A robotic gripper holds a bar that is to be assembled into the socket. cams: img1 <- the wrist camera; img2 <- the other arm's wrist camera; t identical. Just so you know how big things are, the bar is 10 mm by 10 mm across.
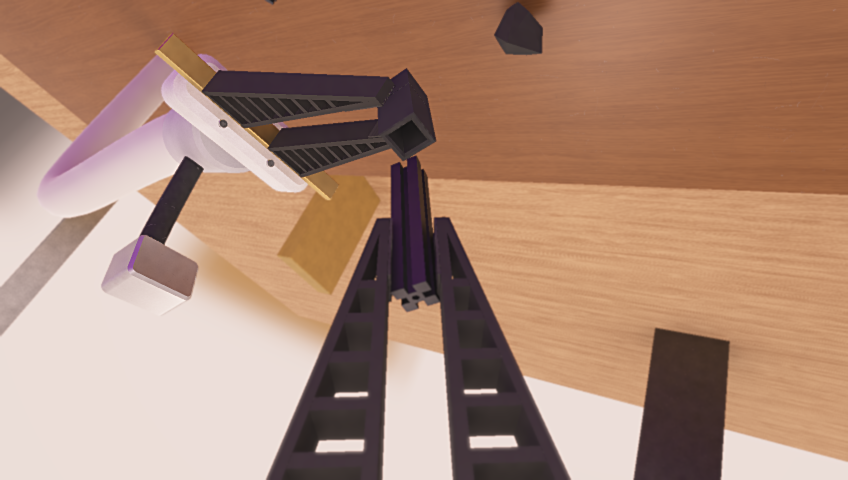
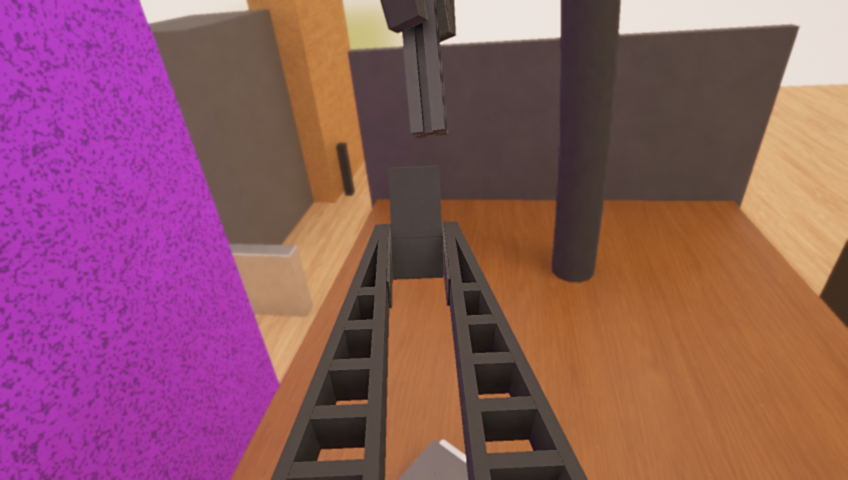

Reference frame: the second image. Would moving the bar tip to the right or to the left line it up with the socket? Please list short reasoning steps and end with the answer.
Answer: Tip at (430, 133), socket at (413, 169)
Gap along the axis ≈ 10.1 mm
Pushed straight in, it lands at (431, 167)
Its miss has a component of 17.5 px to the right
Scale that way ≈ 3.25 px/mm
Offset = 17.5 / 3.25 = 5.4 mm
Final answer: Left

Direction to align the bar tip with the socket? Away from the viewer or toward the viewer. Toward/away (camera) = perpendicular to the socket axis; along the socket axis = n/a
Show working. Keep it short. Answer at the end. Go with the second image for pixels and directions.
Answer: The second image: tip at (430, 133), socket at (413, 169)
The first image: tip at (409, 170), socket at (408, 138)
Let g be the gap along the axis, d the offset away from the second image's camera, and s the offset to the right in the second image
s ≈ 5.4 mm
In the second image it looks 10.5 mm out along the axis: 0.99 g - 0.12 d = 10.5
In the first image it looks -1.1 mm across the axis (right is positive): 0.89 d + 0.46 s = -1.1
Solving: g = 10.1 mm, d = -4.0 mm
Final answer: Away

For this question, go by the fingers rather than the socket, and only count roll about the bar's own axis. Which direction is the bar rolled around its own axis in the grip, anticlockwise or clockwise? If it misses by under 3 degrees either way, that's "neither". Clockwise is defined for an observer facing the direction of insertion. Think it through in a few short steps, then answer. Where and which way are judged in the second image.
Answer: Across its tip, its midline runs from (413, 135) to (446, 131)
Square in the fingers, that would run from (416, 136) to (444, 130)
So it's rolled about 24° anticlockwise
Final answer: Anticlockwise

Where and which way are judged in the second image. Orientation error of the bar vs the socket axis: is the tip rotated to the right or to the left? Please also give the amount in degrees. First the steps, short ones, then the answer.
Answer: Tip at (430, 133)
30 mm back along its center line: (421, 33)
If it were straight, that would be at (426, 33)
The difference has a component of 5.0 px to the left
At about 3.32 px/mm, that's 5.0 / 3.32 = 1.5 mm
Its back end leans asin(1.5 / 30) = 3° that way, so its tip points to the right
Final answer: 3 degrees right

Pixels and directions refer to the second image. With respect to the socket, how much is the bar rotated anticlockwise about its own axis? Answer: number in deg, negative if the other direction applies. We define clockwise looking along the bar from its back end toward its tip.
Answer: -10

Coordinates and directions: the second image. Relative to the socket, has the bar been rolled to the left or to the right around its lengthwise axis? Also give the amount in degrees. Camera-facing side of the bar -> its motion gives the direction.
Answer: 10 degrees left
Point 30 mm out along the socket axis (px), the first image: (415, 193)
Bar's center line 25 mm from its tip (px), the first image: (411, 218)
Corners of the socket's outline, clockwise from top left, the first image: (388, 136), (411, 121), (427, 140), (404, 155)
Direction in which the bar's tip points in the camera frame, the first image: [-0.05, -0.70, 0.71]
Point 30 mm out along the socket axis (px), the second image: (410, 72)
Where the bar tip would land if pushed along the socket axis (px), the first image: (407, 153)

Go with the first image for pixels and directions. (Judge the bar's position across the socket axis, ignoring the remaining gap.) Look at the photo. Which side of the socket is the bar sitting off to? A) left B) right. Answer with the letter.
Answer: A

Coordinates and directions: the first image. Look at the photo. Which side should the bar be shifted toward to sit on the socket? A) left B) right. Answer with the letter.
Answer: B
